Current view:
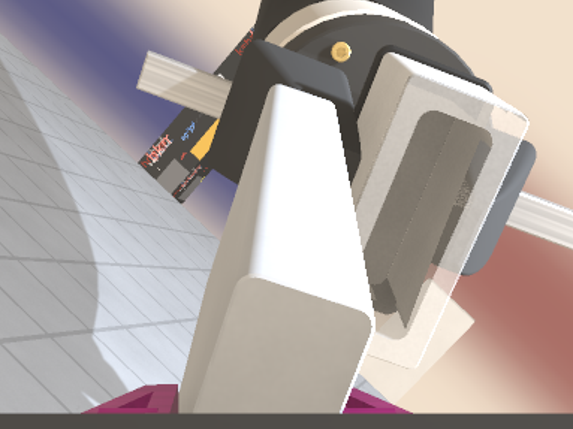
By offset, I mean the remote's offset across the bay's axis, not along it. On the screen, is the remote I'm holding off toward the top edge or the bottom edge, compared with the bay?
top

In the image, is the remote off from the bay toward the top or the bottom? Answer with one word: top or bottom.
top

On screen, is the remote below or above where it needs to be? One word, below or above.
above

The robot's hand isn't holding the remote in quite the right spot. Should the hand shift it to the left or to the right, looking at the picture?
It should shift it to the right.

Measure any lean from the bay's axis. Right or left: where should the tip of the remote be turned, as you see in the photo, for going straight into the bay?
left

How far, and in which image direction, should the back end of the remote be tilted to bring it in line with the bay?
3° to the right

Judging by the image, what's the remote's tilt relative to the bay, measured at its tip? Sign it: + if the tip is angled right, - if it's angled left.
3°

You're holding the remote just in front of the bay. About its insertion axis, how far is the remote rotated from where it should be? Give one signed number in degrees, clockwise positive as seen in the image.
-2°

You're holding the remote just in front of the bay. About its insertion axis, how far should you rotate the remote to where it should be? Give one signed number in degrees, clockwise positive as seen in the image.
+2°

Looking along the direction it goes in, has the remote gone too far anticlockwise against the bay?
Yes
